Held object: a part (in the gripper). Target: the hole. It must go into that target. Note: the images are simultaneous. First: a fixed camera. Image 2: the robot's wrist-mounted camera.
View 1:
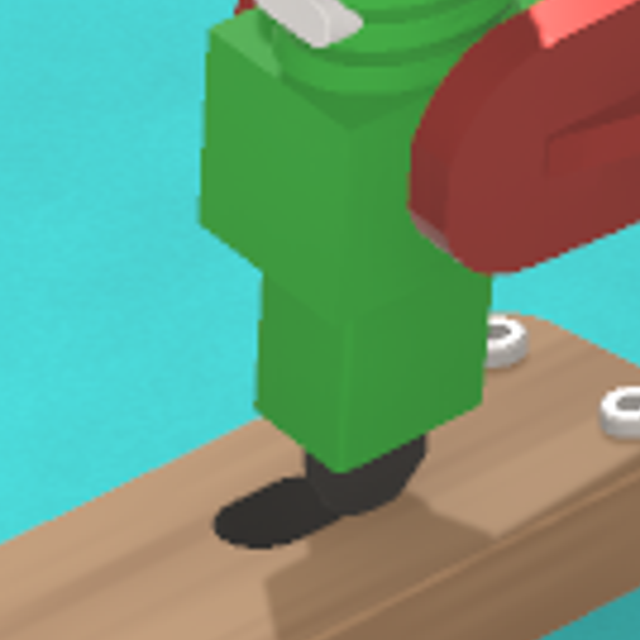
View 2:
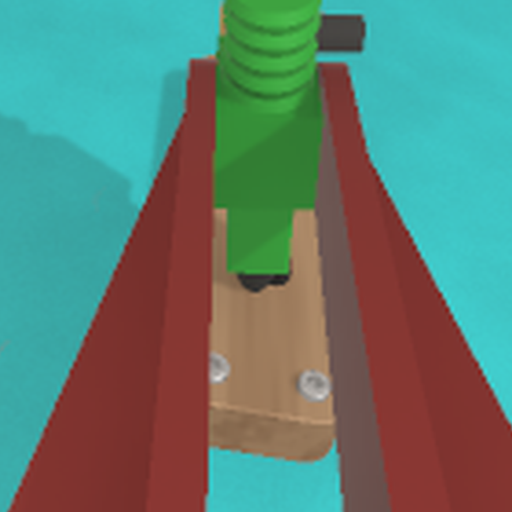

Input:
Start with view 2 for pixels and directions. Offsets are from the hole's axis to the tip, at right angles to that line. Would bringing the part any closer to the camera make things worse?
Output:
Yes
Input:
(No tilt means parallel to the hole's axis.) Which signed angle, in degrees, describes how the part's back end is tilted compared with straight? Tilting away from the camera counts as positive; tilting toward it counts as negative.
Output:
-4.0°
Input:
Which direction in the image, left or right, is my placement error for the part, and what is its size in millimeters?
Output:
Left, 1.4 mm
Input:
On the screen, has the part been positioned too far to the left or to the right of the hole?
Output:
It has been positioned too far to the left.
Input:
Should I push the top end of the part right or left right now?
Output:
Right
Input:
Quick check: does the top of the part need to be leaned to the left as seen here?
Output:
No.
